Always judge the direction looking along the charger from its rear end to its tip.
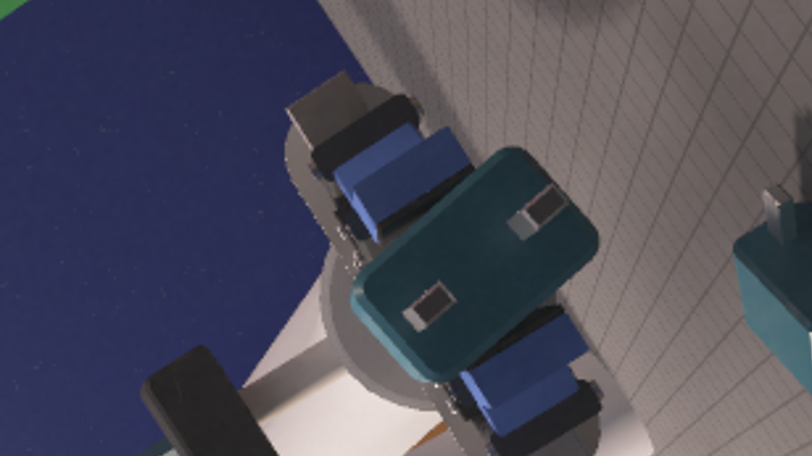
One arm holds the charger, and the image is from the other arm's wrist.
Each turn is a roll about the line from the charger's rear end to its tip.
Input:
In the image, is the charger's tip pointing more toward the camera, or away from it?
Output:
toward

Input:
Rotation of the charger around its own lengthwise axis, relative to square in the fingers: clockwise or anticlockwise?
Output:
clockwise

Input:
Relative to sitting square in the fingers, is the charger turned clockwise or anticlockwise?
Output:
clockwise
